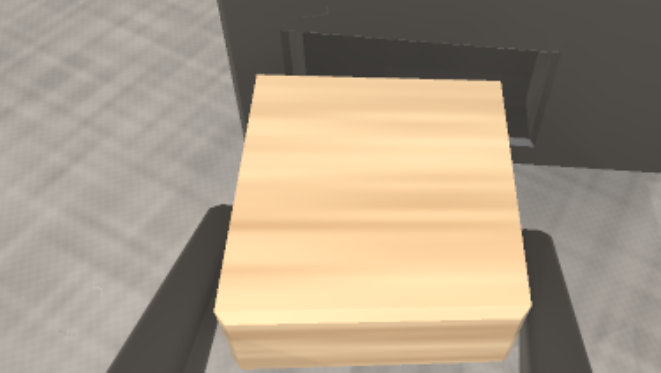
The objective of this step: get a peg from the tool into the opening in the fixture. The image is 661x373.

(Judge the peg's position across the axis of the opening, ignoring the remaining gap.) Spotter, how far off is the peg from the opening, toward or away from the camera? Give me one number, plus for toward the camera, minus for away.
-2.4 mm
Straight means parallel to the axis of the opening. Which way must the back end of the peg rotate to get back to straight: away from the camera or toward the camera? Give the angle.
Toward the camera, 3°
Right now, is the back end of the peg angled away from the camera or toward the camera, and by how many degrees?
Away from the camera, 3 degrees
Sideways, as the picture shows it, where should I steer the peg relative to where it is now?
Further right
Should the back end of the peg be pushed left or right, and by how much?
Left, 4°
